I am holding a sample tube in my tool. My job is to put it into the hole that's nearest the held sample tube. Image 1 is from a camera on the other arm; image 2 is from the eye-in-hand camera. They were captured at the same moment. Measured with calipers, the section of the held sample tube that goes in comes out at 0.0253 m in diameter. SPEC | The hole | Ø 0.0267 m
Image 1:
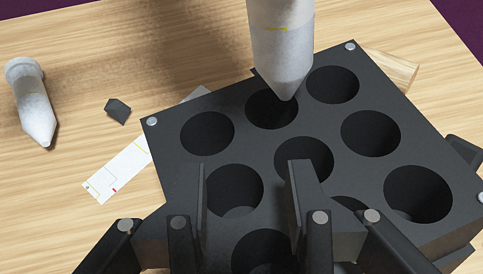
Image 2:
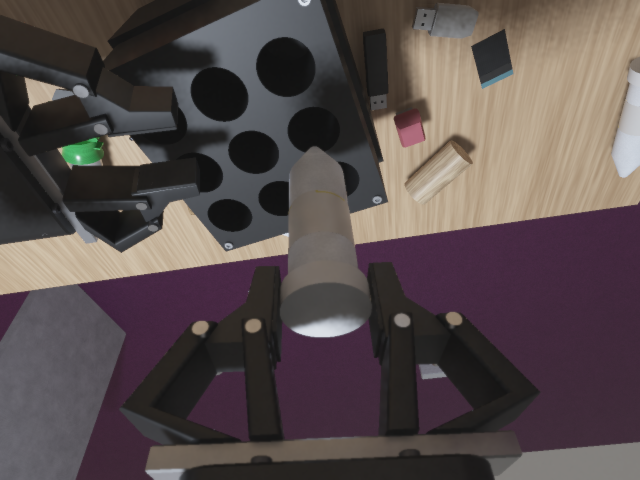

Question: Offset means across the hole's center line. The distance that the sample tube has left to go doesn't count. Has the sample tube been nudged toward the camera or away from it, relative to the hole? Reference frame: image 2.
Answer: Away from it
